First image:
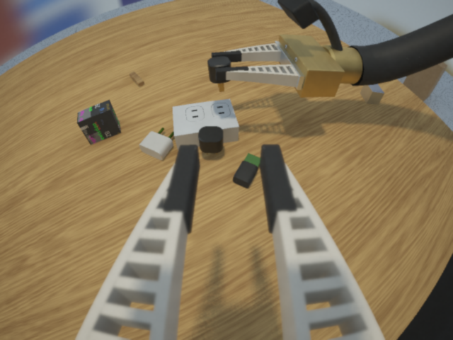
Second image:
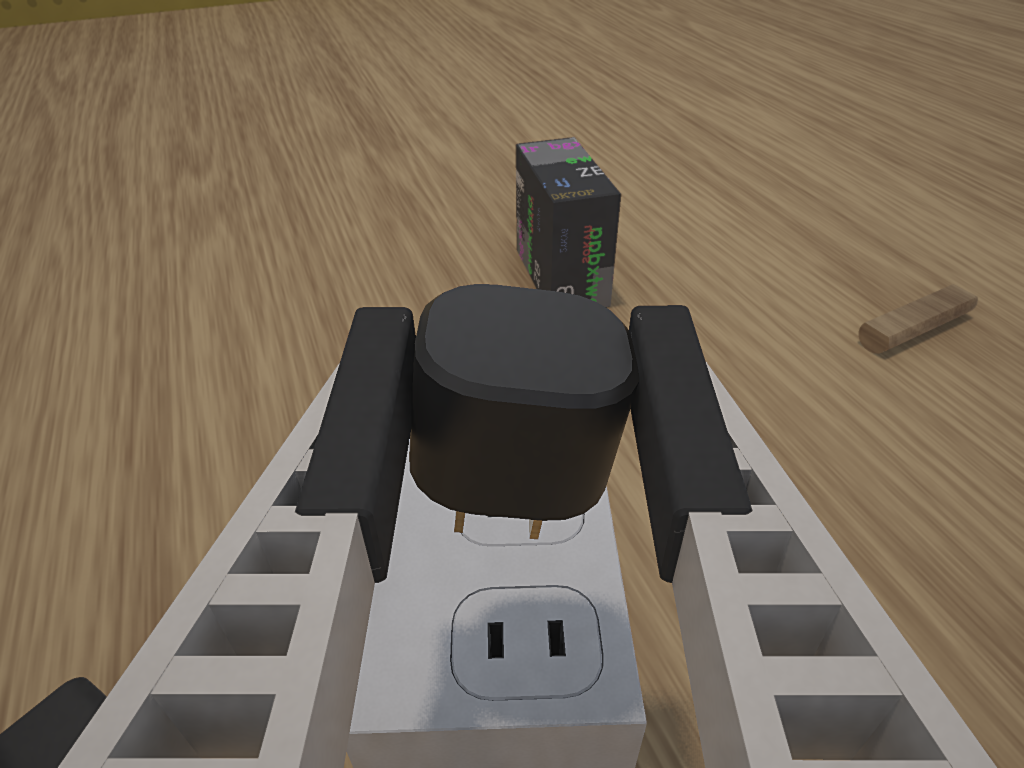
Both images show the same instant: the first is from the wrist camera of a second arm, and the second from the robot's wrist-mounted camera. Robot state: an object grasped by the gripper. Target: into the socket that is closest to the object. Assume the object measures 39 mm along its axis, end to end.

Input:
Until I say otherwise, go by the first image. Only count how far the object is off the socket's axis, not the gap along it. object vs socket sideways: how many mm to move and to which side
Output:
1.1 mm, left
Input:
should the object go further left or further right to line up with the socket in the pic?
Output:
further left
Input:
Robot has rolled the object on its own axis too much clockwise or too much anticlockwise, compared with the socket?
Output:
clockwise
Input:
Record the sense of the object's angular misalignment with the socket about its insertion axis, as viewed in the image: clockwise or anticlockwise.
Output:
clockwise
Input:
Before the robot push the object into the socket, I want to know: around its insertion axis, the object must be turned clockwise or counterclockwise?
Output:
Counterclockwise
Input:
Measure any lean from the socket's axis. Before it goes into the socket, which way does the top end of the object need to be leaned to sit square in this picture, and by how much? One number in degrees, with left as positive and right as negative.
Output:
-4°
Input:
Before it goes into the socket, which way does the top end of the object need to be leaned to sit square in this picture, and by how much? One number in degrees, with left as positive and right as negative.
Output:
-4°
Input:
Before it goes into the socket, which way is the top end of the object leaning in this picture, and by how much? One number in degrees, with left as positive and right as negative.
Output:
4°
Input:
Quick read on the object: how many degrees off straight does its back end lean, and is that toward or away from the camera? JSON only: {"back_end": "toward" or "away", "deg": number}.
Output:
{"back_end": "away", "deg": 8}
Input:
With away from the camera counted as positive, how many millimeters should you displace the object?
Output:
5.0 mm
